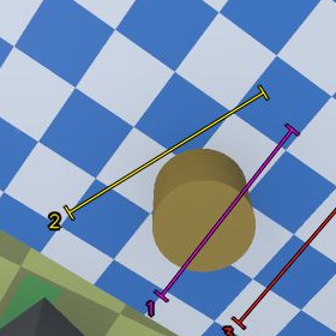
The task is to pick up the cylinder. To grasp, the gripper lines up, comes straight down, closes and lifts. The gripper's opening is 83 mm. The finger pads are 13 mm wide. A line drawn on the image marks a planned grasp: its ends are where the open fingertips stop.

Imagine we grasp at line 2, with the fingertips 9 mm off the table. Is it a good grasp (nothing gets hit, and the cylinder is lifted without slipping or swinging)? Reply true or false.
false
